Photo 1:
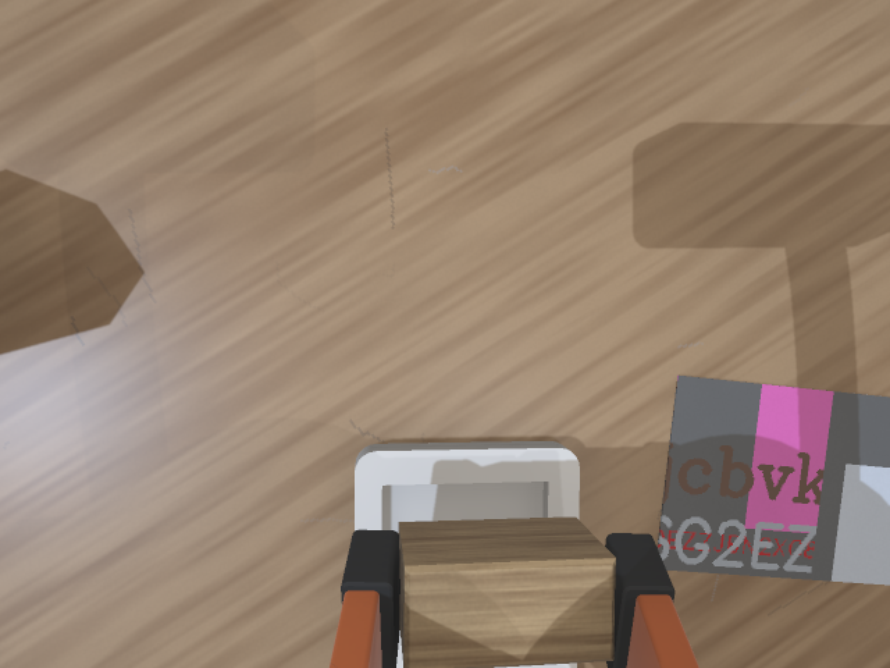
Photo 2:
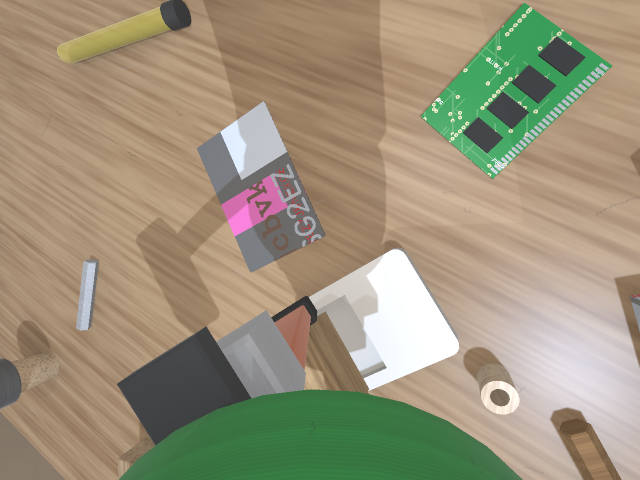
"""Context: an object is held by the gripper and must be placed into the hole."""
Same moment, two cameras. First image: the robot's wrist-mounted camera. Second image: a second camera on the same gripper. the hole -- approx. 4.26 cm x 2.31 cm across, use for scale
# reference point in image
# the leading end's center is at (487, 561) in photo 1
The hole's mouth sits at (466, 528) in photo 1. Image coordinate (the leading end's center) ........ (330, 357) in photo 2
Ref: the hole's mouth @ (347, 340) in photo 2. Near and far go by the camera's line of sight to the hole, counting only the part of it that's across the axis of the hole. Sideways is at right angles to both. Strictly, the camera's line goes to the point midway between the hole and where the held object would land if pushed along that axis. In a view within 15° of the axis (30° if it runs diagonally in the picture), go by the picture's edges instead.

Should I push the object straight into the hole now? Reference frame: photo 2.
Yes. It's lined up and straight, so push it straight in.
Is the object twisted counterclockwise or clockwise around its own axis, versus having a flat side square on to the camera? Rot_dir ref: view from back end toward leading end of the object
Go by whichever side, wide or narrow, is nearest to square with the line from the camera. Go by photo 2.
Clockwise
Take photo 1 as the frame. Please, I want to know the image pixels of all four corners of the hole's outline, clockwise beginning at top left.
(382, 485), (548, 481), (547, 569), (381, 576)
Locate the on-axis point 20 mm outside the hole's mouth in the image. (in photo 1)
(478, 557)
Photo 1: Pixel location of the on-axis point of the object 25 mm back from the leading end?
(511, 613)
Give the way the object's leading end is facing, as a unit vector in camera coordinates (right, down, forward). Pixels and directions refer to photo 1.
[-0.11, -0.04, 0.99]
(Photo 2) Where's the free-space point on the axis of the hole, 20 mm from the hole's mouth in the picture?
(335, 354)
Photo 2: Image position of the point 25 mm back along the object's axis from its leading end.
(310, 382)
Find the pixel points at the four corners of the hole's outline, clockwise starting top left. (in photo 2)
(310, 313), (344, 294), (386, 368), (349, 384)
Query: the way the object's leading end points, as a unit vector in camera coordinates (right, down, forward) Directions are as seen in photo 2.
[0.34, -0.07, 0.94]
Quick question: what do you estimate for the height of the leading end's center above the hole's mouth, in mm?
24.5 mm
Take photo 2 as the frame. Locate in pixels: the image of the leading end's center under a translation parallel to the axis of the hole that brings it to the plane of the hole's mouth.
(344, 338)
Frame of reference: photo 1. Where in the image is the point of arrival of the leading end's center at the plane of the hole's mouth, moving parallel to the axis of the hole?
(470, 525)
